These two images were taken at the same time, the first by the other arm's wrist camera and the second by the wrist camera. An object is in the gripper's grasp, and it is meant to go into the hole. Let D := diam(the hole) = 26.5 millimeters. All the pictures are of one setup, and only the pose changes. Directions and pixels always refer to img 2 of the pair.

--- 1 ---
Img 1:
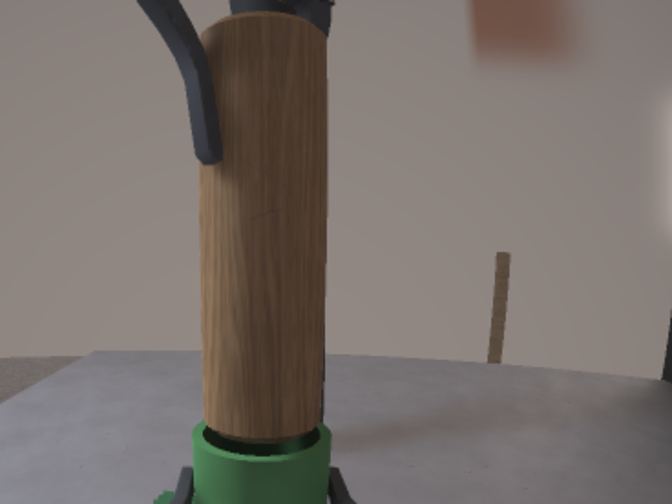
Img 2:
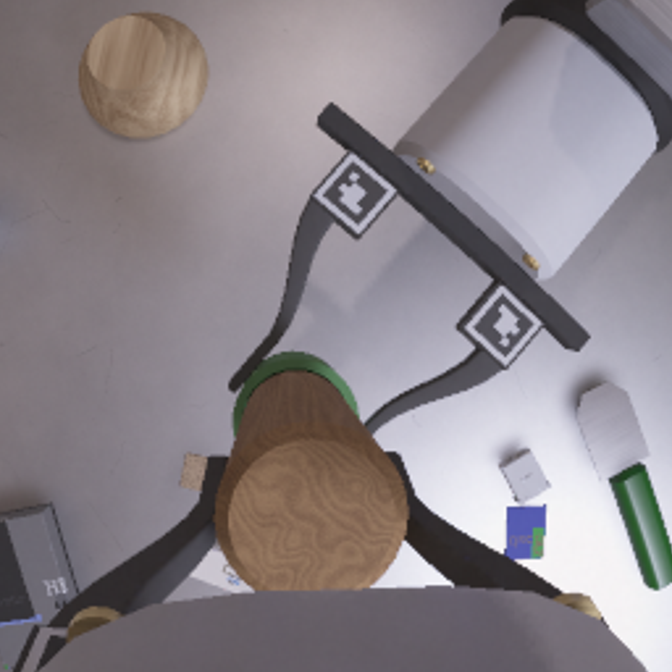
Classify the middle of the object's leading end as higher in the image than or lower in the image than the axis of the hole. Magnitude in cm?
0.0 cm
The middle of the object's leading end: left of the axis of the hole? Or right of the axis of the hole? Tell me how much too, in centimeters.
0.0 cm
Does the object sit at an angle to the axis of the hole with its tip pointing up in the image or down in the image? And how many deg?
0°

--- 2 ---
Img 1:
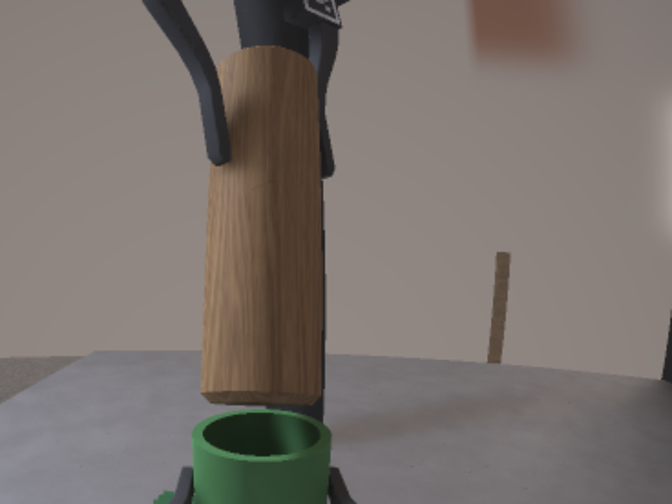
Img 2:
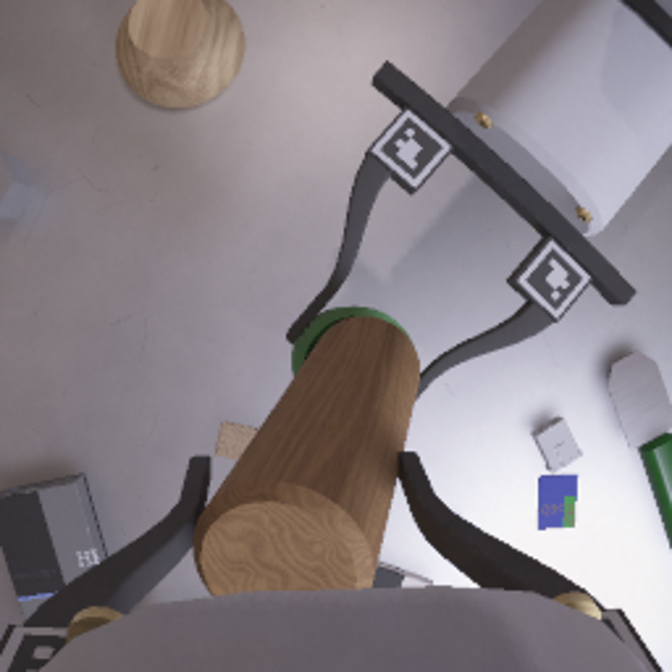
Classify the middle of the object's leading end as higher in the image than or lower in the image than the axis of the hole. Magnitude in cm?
Higher, 0.1 cm
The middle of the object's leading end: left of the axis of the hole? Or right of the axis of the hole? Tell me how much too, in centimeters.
Right, 0.2 cm
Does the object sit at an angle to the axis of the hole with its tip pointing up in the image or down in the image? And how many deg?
Up, 15°

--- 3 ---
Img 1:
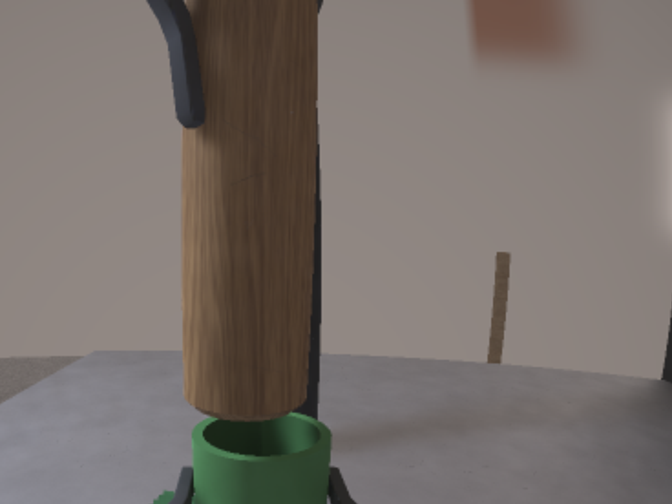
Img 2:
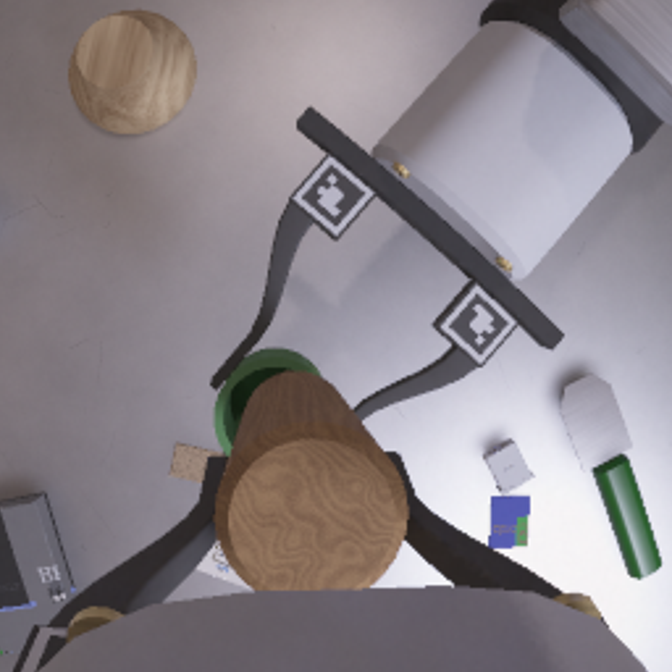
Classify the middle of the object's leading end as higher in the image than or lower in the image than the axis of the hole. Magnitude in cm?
0.0 cm
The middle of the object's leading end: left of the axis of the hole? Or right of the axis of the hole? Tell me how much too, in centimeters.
Right, 0.5 cm
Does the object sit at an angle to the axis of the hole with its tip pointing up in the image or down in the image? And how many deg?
Down, 1°

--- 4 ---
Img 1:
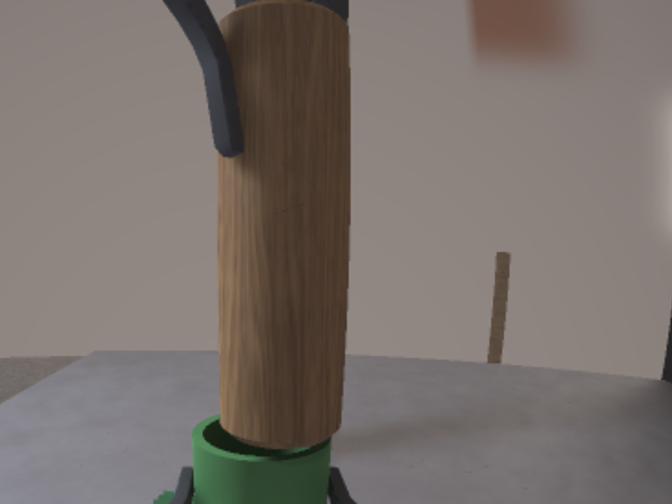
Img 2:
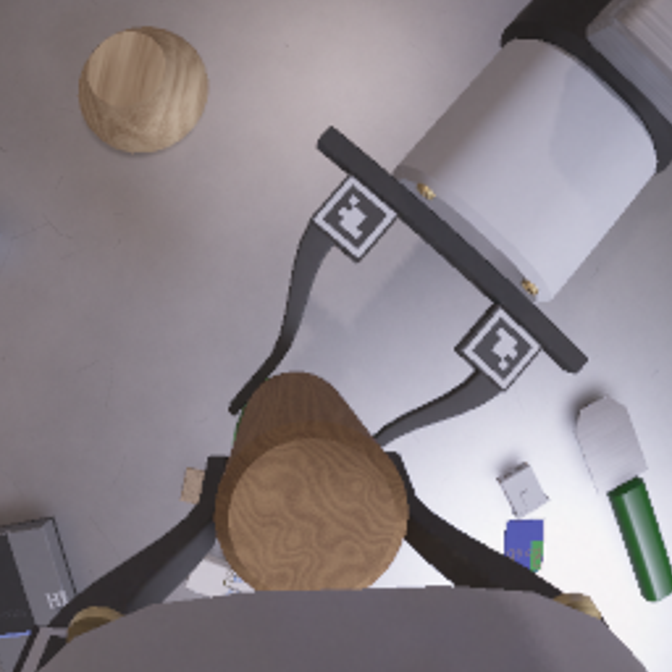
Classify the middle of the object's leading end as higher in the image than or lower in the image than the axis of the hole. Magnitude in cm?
Higher, 0.6 cm
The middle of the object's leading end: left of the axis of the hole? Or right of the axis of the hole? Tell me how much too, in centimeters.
0.0 cm
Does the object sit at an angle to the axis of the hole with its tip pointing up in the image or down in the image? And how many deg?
0°

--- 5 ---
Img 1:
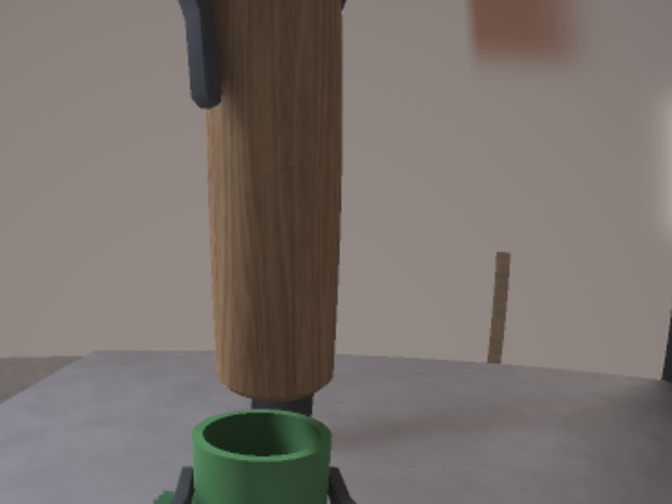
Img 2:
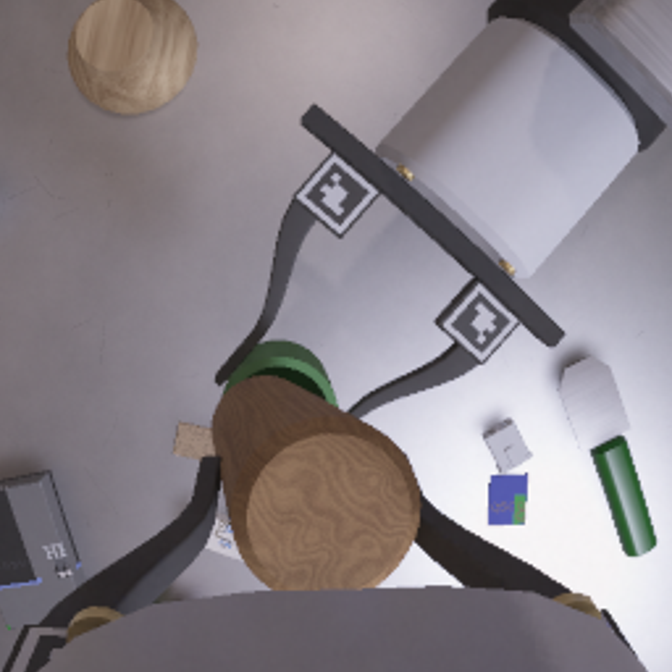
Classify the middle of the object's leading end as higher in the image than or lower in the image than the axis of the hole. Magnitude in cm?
0.0 cm
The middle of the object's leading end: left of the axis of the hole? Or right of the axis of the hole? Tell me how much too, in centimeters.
Left, 0.4 cm
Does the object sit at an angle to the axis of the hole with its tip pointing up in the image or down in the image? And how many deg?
Down, 6°

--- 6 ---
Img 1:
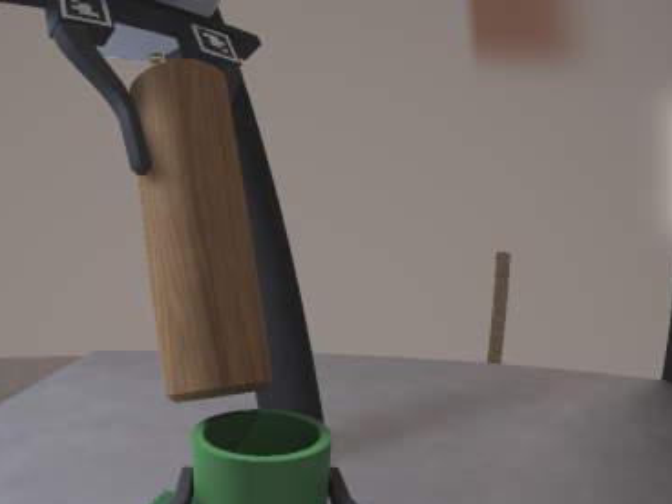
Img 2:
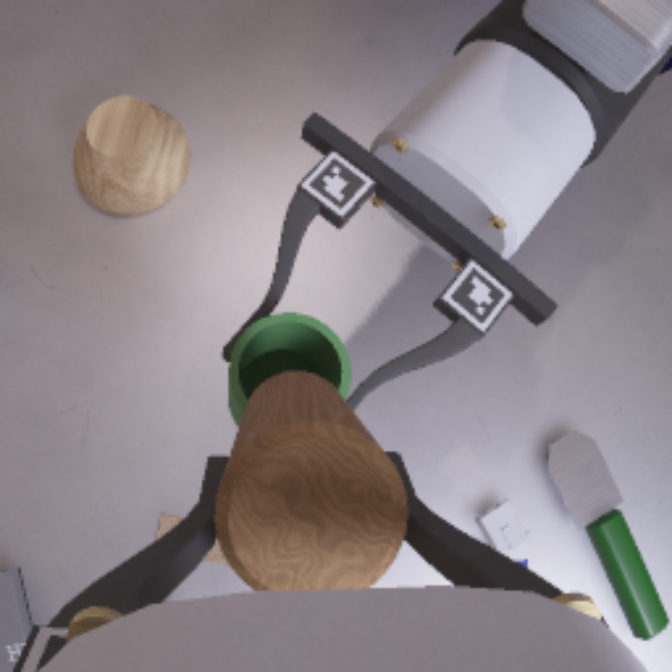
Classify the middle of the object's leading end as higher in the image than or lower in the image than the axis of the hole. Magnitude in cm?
Lower, 1.4 cm
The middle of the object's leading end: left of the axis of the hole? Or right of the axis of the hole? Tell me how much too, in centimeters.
Right, 0.1 cm
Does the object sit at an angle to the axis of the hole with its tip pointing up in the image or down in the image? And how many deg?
Up, 17°
